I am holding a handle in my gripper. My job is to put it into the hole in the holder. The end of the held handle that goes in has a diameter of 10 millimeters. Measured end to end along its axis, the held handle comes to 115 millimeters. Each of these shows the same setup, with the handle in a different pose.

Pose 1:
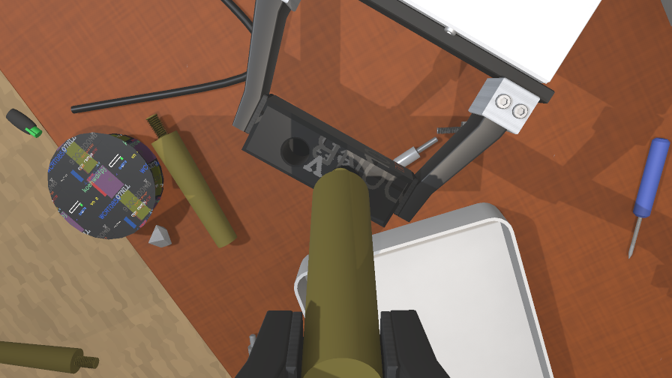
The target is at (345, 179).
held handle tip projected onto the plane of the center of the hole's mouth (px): (341, 176)

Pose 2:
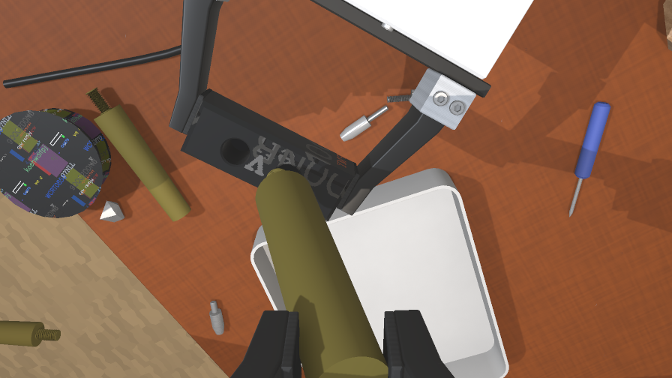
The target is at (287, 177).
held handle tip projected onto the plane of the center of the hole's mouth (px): (279, 172)

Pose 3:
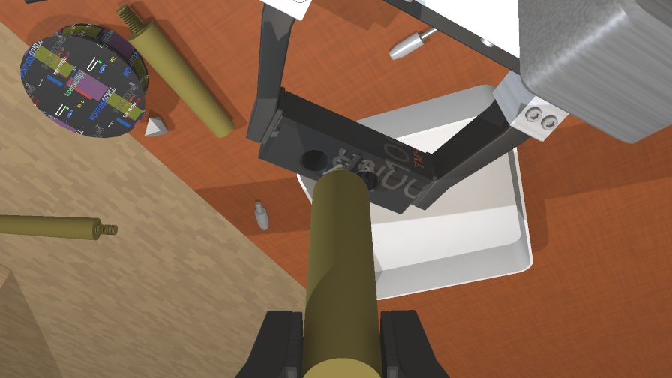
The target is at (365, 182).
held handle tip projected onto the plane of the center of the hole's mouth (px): (340, 175)
